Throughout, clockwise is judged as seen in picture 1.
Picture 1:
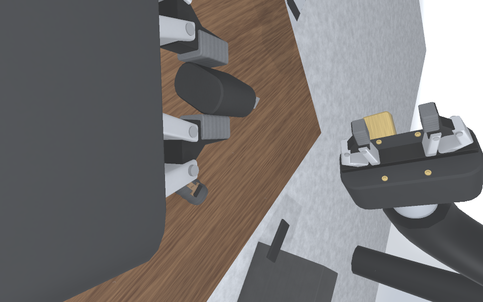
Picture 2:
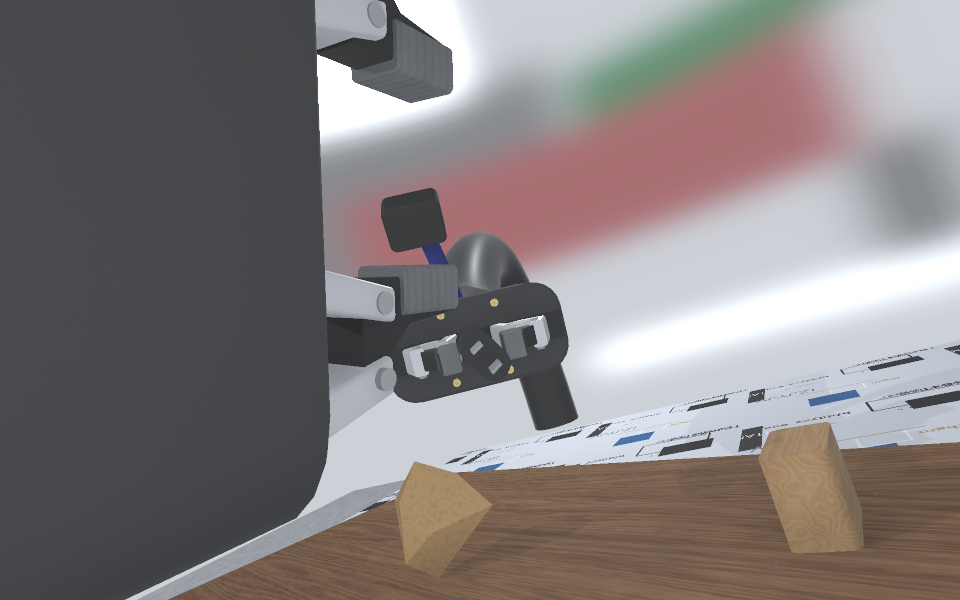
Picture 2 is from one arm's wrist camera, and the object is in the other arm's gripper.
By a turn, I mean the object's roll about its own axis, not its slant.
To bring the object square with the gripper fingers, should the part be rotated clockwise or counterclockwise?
counterclockwise
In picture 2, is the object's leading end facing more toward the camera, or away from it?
toward
